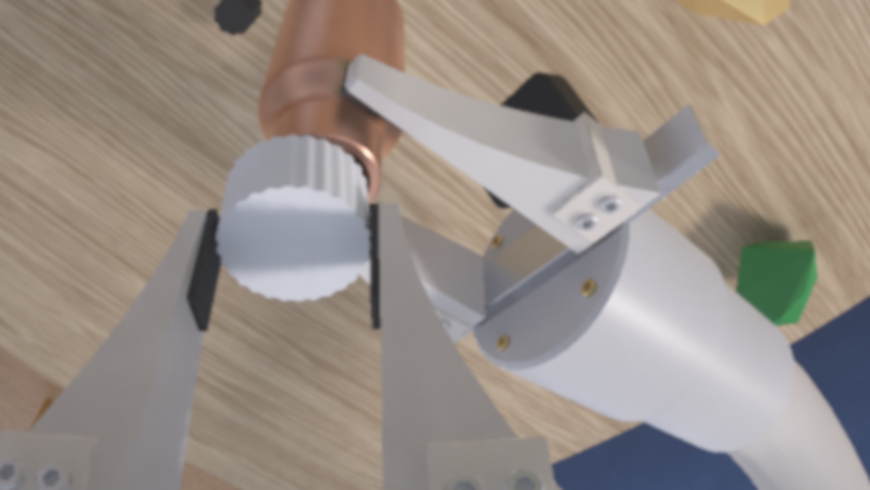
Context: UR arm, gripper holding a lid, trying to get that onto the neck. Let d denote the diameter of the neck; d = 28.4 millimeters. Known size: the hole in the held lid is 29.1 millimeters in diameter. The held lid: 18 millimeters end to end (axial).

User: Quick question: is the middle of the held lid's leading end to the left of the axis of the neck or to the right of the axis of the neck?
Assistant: Left
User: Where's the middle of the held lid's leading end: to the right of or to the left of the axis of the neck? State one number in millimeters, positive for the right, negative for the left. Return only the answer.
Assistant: -6
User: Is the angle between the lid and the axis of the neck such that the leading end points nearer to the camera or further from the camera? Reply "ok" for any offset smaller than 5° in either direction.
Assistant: Further
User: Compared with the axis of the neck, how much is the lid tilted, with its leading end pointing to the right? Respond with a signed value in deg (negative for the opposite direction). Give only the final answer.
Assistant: -4
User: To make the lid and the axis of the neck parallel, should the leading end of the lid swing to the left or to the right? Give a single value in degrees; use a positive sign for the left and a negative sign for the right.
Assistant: -4
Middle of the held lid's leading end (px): (296, 194)
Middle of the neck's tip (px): (322, 179)
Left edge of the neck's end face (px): (266, 171)
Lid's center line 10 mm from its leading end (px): (295, 222)
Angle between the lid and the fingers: 4°
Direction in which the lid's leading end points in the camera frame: [-0.05, -0.65, 0.75]
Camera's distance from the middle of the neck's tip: 15.4 cm
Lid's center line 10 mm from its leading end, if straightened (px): (291, 226)
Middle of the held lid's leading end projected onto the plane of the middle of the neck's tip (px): (299, 174)
